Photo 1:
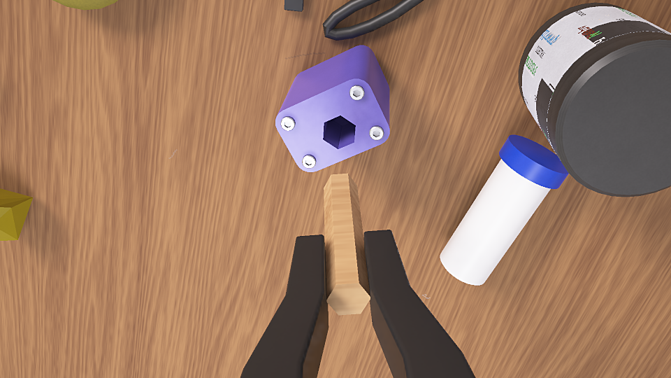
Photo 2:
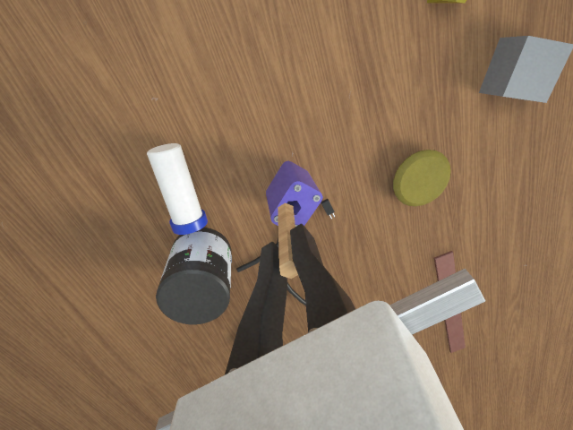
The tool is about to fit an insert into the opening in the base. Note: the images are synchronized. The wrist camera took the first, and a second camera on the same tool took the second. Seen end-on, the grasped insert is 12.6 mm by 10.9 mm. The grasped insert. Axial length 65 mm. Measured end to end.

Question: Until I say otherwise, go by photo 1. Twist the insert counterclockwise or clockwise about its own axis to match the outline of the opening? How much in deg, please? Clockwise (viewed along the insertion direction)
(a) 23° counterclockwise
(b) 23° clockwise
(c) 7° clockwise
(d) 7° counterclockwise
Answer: a
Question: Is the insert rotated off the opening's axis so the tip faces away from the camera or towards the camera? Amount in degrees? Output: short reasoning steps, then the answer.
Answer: If it were straight, the insert would be seen about 28° from end-on
It's seen about 29° from end-on
Its rear end leans 29 - 28 = 1° away from the camera, so its tip points towards the camera
Answer: towards, 1°
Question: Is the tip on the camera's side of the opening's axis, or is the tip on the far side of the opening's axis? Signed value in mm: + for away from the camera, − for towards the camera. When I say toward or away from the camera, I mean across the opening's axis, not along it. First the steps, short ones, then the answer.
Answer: Photo 1: tip at (340, 186), opening at (339, 132)
Photo 2: tip at (285, 210), opening at (292, 208)
Let g be the gap along the axis, d the offset away from photo 1's camera, and s the offset to the right in photo 1
s ≈ 4.1 mm
In photo 1 it looks 19.7 mm out along the axis: 0.38 g + 0.92 d - 0.02 s = 19.7
In photo 2 it looks 0.1 mm out along the axis: 0.46 g - 0.88 d + 0.07 s = 0.1
Solving: g = 22.8 mm, d = 12.1 mm
Answer: +12.1
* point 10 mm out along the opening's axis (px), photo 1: (337, 142)
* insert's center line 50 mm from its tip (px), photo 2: (288, 252)
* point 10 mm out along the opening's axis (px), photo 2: (294, 213)
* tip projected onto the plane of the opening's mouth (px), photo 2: (281, 197)
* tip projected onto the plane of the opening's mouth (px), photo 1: (344, 161)
